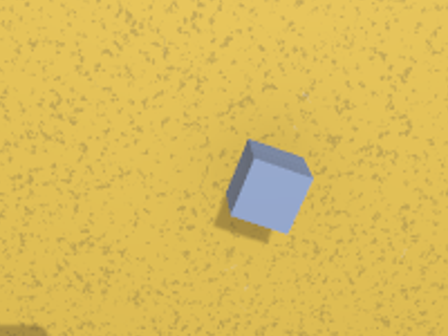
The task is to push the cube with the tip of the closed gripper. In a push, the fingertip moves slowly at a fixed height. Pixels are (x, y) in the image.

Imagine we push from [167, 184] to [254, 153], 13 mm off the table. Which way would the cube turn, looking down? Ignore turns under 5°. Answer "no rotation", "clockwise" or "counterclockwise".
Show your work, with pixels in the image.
In the image, it goes mostly right.
The center of mass is at [267, 186].
The push's line passes above the center of mass.
Pushing right, above the center of mass, turns it clockwise.
Answer: clockwise
